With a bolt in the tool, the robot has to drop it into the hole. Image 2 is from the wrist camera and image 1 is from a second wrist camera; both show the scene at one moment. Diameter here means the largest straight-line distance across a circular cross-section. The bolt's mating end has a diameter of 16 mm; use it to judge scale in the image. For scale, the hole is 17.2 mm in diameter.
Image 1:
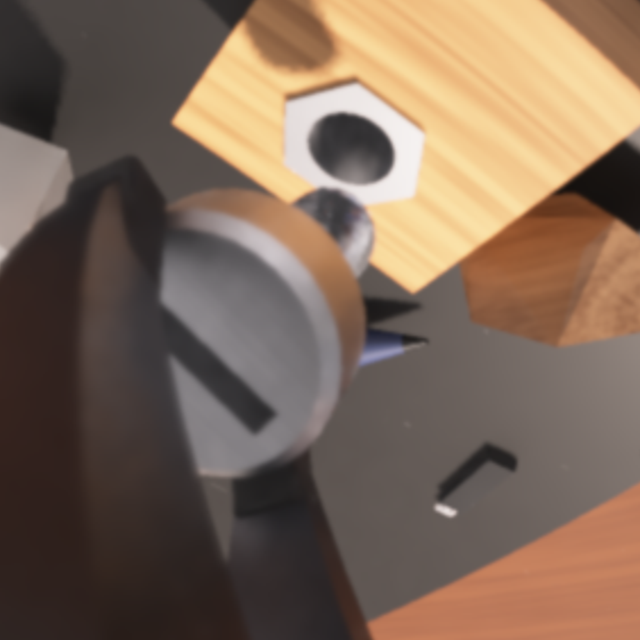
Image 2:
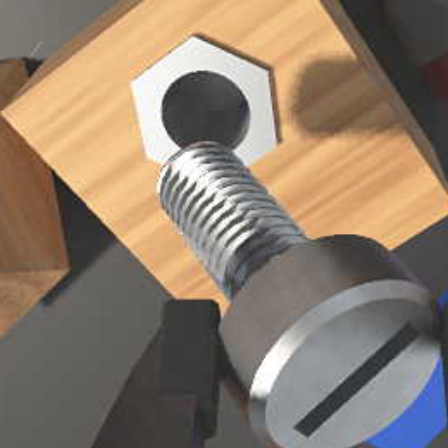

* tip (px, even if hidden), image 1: (330, 233)
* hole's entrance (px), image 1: (351, 149)
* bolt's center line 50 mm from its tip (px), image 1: (209, 342)
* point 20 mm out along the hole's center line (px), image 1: (320, 220)
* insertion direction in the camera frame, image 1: [0.38, -0.73, 0.57]
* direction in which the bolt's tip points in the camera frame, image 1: [0.40, -0.32, 0.86]
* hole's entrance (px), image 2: (205, 115)
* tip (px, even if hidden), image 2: (198, 181)
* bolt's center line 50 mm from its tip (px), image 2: (342, 362)
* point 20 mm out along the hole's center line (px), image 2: (196, 153)
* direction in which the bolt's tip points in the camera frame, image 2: [-0.51, -0.61, 0.61]
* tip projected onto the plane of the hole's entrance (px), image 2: (209, 132)
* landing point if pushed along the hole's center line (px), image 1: (366, 145)
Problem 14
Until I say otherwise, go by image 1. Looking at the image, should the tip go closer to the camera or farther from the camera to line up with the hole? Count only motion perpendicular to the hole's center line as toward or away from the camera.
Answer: farther
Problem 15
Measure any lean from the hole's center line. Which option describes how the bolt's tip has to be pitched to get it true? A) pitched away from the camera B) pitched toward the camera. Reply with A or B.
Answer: B
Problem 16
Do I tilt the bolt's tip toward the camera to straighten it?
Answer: Yes.
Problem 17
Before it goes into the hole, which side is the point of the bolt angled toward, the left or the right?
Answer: It's angled toward the right.
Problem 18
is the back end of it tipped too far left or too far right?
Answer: left
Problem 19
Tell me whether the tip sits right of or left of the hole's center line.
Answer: right
